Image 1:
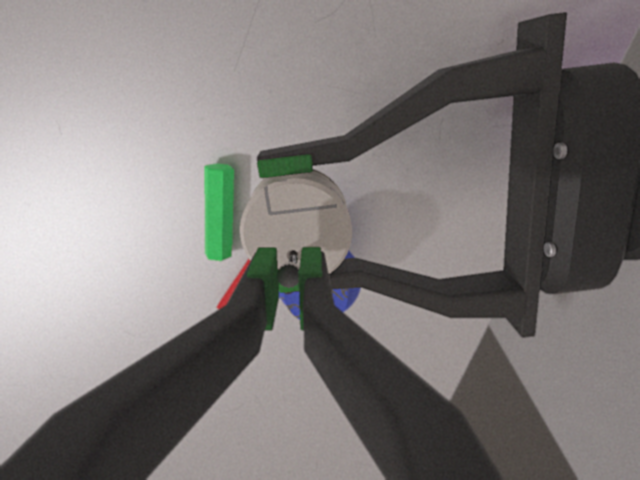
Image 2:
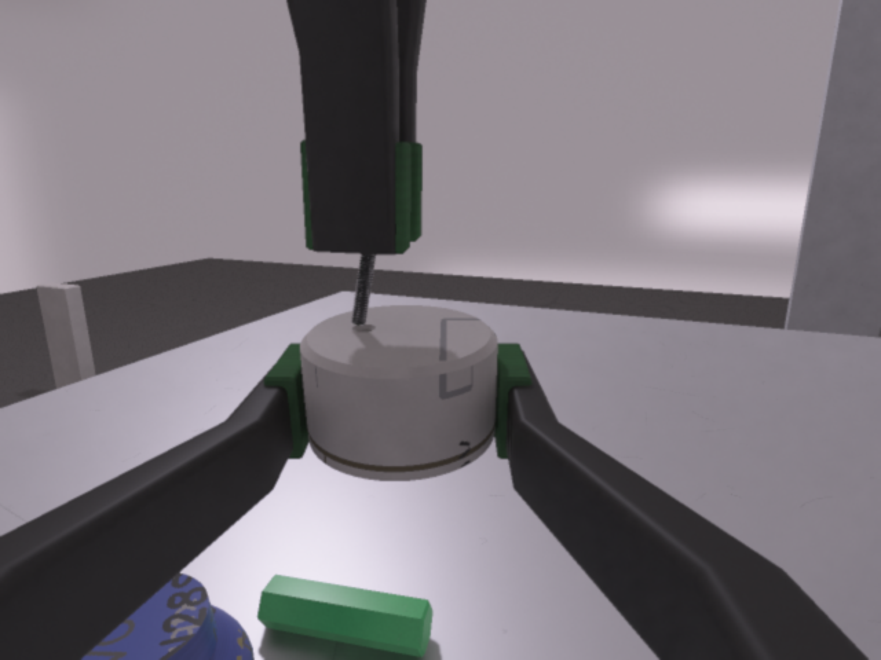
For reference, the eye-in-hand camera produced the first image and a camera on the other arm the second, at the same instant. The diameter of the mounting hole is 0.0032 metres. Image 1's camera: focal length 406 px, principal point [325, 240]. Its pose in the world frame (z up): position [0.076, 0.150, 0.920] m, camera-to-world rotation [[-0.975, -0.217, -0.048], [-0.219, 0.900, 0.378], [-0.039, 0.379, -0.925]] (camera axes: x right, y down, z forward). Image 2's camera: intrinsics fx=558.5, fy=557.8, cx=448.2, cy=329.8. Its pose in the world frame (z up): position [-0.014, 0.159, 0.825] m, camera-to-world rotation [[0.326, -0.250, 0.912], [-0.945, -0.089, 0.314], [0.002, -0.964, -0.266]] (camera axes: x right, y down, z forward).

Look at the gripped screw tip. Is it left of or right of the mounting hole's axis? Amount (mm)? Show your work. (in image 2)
Leading end at [358, 323], mounting hole at [364, 328]
Gap along the axis ≈ 1.0 mm
Pushed straight in, it lands at [358, 328]
Its miss has a component of 5.4 px left
Scale that way ≈ 5.25 px/mm
Offset = 5.4 / 5.25 = 1.0 mm
Final answer: left, 1.0 mm
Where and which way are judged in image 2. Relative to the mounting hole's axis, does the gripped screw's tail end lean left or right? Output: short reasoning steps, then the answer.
Leading end at [358, 323]
10 mm back along its center line: [365, 273]
If it were straight, that would be at [355, 272]
The difference has a component of 10.1 px right
At about 5.44 px/mm, that's 10.1 / 5.44 = 1.9 mm
Its tail end leans asin(1.9 / 10) = 11° that way, so its leading end points left
Final answer: right
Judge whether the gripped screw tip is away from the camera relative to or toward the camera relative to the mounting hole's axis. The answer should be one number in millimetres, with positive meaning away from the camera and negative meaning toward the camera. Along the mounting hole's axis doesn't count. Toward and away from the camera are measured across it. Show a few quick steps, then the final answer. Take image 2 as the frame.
Image 2: leading end at [358, 323], mounting hole at [364, 328]
Image 1: leading end at [293, 259], mounting hole at [293, 255]
Let g be the gap along the axis, d the offset away from image 2's camera, and s the offset to the right in image 2
s ≈ -1.0 mm
In image 2 it looks 1.0 mm out along the axis: 0.94 g + 0.33 d = 1.0
In image 1 it looks 0.2 mm across the axis (right is positive): -0.92 d - 0.38 s = 0.2
Solving: g = 1.0 mm, d = 0.2 mm
Final answer: +0.2
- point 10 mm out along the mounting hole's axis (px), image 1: [292, 268]
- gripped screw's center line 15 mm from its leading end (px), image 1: [290, 271]
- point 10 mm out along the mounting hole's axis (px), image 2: [361, 277]
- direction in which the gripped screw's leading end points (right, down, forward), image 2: [-0.19, 0.92, 0.33]
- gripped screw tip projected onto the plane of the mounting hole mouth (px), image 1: [293, 258]
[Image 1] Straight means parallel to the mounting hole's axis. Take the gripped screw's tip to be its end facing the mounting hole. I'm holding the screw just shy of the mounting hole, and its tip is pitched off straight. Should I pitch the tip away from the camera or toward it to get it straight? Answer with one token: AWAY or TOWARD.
TOWARD
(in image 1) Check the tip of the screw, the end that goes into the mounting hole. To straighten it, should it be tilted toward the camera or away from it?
Toward the camera
